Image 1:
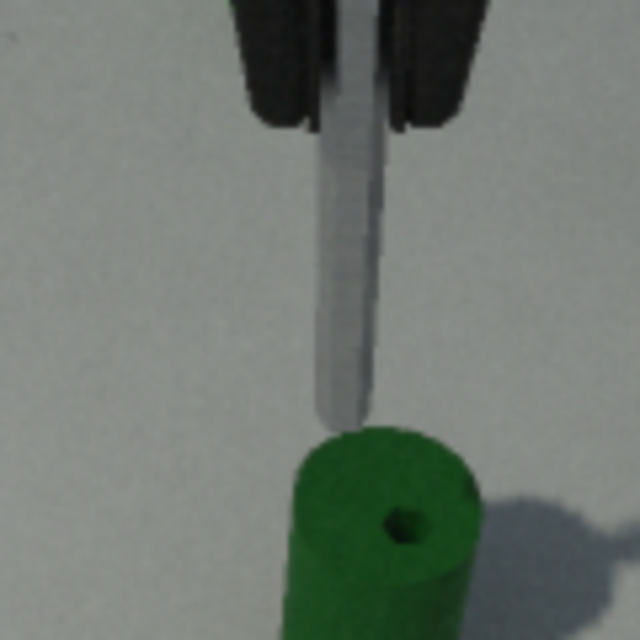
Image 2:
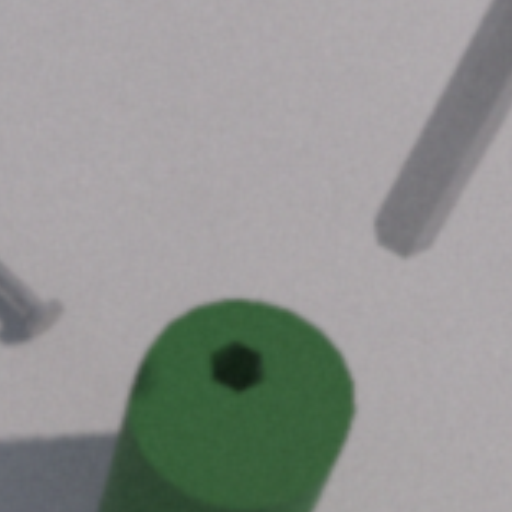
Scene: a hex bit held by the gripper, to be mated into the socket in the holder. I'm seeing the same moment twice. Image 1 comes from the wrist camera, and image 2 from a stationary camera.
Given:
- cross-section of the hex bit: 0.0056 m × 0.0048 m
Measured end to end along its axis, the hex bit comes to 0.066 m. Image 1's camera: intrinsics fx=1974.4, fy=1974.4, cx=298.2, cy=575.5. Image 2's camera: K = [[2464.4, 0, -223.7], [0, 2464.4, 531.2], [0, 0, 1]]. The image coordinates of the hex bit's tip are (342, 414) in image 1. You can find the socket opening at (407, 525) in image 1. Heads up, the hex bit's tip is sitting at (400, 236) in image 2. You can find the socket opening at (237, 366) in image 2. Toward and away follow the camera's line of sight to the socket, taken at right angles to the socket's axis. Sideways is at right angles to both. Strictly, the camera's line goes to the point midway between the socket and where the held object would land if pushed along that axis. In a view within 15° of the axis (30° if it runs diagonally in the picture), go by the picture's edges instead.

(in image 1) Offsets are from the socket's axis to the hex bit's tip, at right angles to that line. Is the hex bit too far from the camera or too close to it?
Too close to the camera, by 7 mm.
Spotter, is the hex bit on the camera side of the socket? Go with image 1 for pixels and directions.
Yes
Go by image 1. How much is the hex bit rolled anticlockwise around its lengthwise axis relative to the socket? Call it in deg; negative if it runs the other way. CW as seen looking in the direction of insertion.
0.0
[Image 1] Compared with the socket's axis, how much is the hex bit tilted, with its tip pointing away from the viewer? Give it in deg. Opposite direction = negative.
10.2
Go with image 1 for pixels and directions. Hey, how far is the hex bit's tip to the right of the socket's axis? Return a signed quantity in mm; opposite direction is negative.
-8
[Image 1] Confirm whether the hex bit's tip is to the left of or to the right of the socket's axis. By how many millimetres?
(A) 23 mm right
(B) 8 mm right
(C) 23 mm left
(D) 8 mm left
D
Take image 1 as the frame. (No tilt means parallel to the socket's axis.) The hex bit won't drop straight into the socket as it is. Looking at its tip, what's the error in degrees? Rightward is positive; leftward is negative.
+2.0°
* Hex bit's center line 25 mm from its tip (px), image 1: (348, 260)
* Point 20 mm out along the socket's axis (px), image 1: (426, 403)
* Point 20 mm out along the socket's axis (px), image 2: (272, 266)
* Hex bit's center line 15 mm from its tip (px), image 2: (460, 129)
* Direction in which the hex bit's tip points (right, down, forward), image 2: [-0.12, 0.50, 0.86]
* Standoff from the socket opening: 24 mm
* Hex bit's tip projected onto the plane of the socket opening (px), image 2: (346, 360)
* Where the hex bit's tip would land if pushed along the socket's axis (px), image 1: (326, 564)
